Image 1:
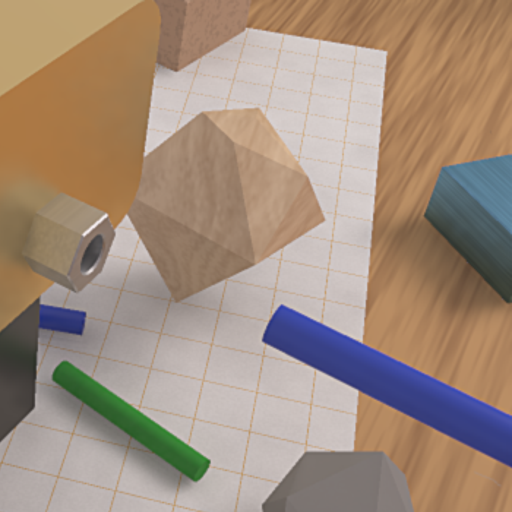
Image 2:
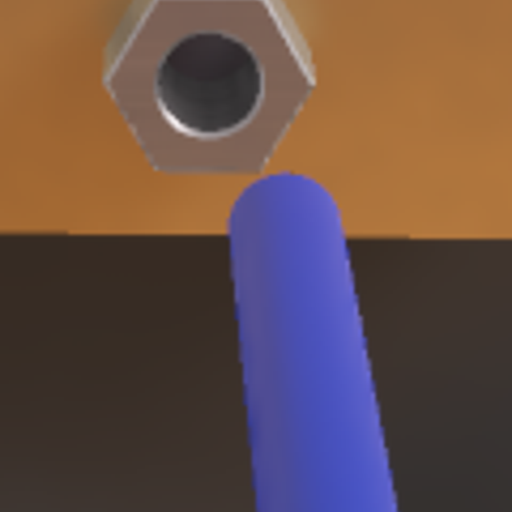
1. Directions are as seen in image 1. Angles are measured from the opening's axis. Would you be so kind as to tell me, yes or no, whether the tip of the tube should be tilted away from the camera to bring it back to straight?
Yes
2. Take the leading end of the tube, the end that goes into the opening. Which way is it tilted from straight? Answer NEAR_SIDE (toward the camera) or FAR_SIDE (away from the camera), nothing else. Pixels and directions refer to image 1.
NEAR_SIDE
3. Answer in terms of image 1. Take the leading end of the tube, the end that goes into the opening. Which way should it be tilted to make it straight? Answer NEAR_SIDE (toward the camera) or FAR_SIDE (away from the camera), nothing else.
FAR_SIDE
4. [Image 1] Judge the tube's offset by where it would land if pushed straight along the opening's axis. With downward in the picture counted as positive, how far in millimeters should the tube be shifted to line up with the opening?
+3 mm
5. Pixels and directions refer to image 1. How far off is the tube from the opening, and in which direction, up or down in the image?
3 mm up
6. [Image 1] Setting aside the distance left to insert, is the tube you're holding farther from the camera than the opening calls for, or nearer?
Farther
